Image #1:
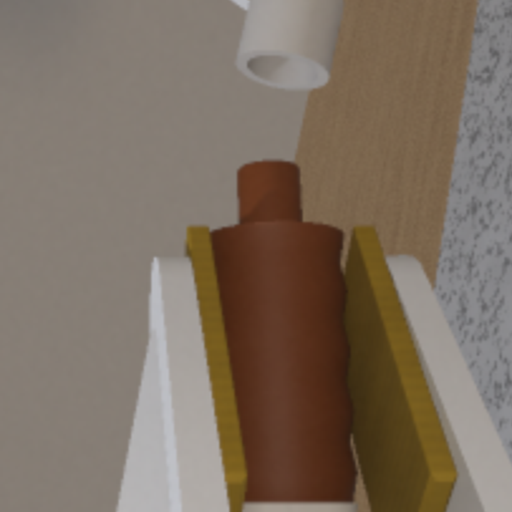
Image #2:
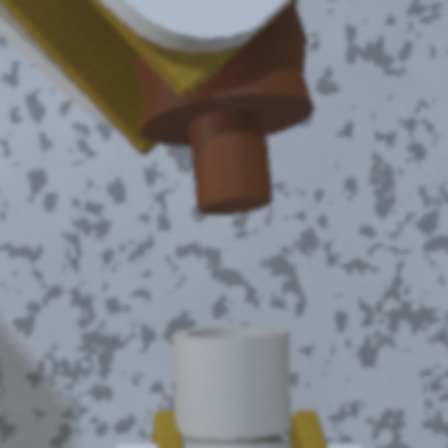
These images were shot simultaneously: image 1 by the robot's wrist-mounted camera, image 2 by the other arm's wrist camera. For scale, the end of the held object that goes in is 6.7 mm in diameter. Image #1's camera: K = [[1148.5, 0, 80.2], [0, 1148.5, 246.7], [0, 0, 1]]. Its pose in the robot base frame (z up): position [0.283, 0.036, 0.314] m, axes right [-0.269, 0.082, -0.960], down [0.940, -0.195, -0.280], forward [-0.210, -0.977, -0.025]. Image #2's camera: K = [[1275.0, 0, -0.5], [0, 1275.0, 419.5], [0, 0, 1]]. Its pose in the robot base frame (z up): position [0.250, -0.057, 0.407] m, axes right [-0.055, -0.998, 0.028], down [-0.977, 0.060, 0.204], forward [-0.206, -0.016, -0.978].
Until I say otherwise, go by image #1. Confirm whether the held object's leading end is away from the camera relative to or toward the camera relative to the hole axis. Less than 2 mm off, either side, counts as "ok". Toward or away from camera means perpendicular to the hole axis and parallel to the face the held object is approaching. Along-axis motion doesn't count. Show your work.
Image #1: leading end at (268, 168), hole at (282, 70)
Image #2: leading end at (235, 207), hole at (230, 332)
Let g be the gap along the axis, d the offset away from image #1's camera, and s the offset to the right in image #1
s ≈ 0.8 mm
In image #1 it looks 10.5 mm out along the axis: 0.92 g + 0.39 d = 10.5
In image #2 it looks 0.7 mm across the axis (right is positive): 0.93 d - 0.37 s = 0.7
Solving: g = 11.0 mm, d = 1.1 mm
Final answer: ok
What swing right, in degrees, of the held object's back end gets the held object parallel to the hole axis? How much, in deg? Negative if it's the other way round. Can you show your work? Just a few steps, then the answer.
Leading end at (268, 168)
30 mm back along its center line: (280, 451)
If it were straight, that would be at (209, 443)
The difference has a component of 71.4 px right
At about 9.94 px/mm, that's 71.4 / 9.94 = 7.2 mm
Its back end leans asin(7.2 / 30) = 14° that way, so its leading end points left
Final answer: -14
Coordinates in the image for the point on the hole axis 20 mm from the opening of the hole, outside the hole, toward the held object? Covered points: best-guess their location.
(244, 244)
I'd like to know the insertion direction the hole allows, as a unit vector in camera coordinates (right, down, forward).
[0.23, -0.95, 0.21]
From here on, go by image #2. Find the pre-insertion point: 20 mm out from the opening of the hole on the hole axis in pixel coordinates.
(224, 101)
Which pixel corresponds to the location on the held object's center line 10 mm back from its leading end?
(224, 96)
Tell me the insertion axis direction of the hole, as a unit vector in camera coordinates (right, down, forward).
[0.06, 0.98, 0.17]
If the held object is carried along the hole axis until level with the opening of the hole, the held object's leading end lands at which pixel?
(238, 330)
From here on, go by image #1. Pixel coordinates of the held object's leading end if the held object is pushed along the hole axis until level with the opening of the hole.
(288, 75)
